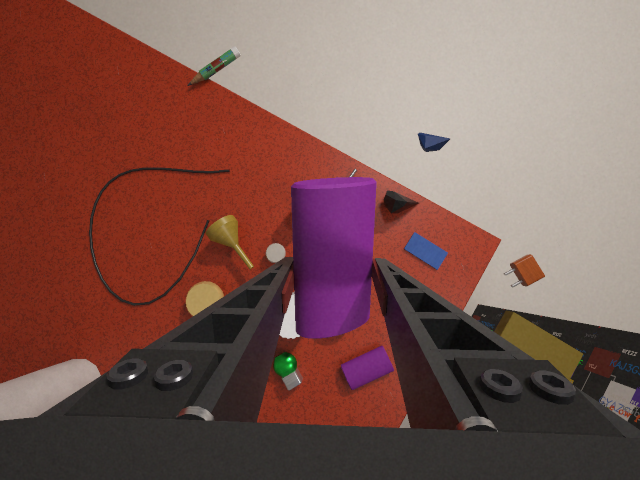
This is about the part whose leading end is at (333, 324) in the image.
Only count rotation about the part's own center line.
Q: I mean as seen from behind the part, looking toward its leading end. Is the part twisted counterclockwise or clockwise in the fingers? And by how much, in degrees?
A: counterclockwise, 30.0°
